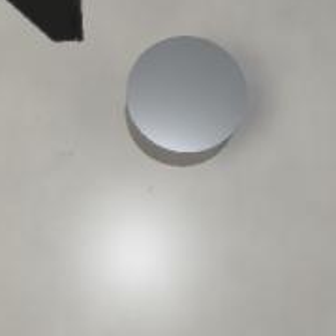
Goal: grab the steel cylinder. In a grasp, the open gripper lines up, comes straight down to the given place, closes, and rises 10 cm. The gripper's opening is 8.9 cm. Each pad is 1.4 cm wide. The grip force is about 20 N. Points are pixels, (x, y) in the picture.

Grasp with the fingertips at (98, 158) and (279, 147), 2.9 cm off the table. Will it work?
No
